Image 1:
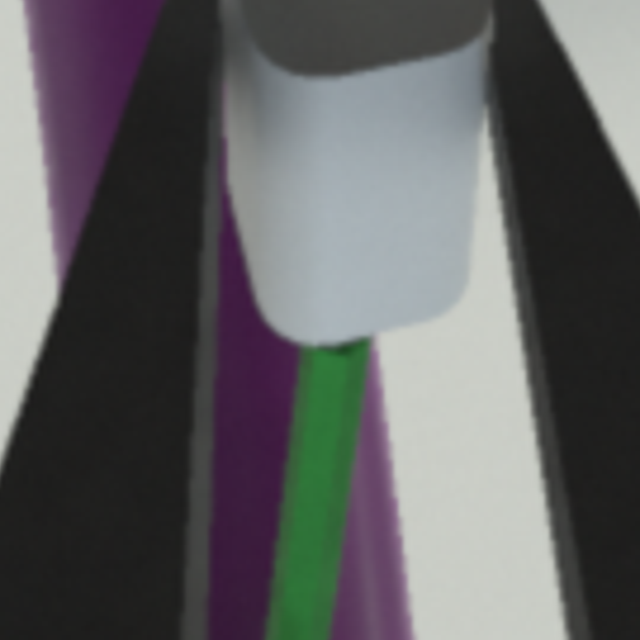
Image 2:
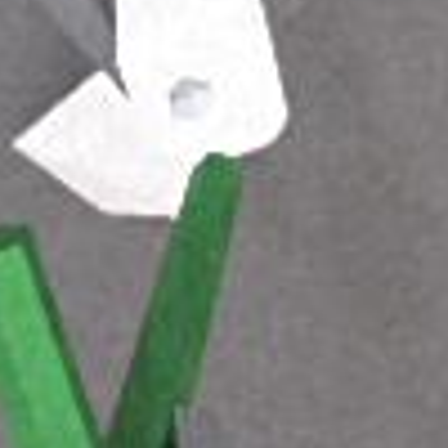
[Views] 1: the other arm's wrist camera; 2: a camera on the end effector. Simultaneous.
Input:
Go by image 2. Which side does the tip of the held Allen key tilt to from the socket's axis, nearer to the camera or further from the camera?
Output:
Further
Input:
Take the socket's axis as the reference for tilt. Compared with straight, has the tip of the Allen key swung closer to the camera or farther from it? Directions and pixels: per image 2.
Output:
farther
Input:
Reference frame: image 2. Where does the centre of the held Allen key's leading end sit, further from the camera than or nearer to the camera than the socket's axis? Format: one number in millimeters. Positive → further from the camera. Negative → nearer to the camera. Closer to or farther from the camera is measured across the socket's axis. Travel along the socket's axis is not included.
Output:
1.1
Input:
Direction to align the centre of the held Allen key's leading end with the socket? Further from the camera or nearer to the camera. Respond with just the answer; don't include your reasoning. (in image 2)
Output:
Nearer
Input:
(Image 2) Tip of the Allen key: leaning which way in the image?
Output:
Right
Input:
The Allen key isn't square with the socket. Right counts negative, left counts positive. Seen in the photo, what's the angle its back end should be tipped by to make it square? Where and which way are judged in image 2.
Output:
-9°
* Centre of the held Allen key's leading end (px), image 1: (339, 326)
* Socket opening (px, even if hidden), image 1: (324, 231)
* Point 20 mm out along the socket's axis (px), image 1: (323, 362)
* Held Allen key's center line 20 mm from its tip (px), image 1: (319, 476)
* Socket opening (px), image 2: (191, 101)
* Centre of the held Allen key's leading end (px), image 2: (218, 173)
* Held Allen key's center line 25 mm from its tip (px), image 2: (192, 267)
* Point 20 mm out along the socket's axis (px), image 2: (200, 177)
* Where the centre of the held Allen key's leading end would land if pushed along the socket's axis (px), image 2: (209, 107)
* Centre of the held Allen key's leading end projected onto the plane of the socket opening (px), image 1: (340, 211)
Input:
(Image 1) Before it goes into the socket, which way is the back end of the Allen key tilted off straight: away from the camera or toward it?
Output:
The back end is tilted 10° toward the camera.
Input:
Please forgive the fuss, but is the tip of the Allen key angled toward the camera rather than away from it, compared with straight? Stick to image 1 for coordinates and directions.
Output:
No
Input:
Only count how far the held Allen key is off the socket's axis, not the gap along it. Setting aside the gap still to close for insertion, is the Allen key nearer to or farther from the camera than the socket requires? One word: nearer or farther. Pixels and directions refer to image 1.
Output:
farther
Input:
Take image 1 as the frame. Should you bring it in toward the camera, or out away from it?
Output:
In toward the camera
